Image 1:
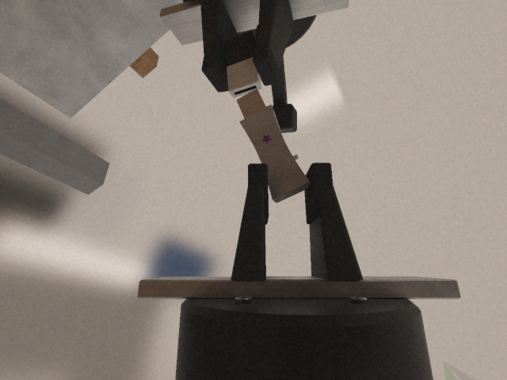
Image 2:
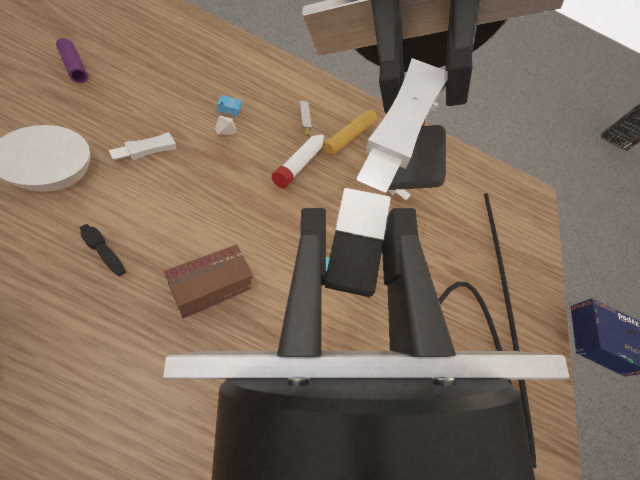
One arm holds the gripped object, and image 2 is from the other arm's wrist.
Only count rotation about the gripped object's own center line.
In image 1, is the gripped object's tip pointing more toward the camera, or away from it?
Away
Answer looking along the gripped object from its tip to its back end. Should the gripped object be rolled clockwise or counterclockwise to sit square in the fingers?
Counterclockwise
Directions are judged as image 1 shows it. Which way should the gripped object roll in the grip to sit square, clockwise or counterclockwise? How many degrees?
18° clockwise
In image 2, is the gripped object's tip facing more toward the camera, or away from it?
Toward
